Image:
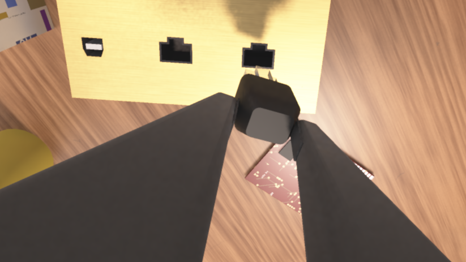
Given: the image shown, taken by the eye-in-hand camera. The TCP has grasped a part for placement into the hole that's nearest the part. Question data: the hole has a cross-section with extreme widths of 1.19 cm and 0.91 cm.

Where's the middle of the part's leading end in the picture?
[257, 81]
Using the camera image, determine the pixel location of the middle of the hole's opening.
[258, 58]
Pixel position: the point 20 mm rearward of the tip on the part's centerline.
[263, 103]
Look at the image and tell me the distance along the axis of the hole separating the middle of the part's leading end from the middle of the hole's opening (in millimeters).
23.9
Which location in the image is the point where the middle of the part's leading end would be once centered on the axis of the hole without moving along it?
[256, 77]
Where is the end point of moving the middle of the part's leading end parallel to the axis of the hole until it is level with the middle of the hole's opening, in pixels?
[259, 61]
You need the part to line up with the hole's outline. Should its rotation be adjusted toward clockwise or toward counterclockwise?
It should be adjusted toward counterclockwise.
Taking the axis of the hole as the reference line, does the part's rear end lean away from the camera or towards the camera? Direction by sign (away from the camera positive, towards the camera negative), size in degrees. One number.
0.0
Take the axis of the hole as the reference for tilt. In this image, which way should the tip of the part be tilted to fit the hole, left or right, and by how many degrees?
Right, 6.8 degrees
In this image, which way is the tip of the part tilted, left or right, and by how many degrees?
Left, 6.8 degrees
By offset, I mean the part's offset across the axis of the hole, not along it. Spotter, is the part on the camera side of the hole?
No
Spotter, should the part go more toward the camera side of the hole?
Yes
